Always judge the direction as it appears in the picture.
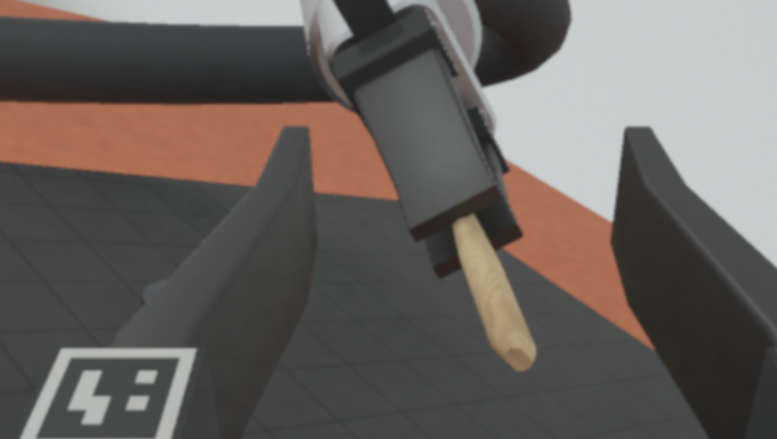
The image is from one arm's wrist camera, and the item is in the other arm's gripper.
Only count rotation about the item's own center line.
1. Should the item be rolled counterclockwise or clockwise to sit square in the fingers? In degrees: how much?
Clockwise, 11.9°
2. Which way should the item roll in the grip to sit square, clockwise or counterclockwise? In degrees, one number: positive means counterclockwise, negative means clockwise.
-11.9
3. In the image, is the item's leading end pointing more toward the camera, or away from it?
Toward
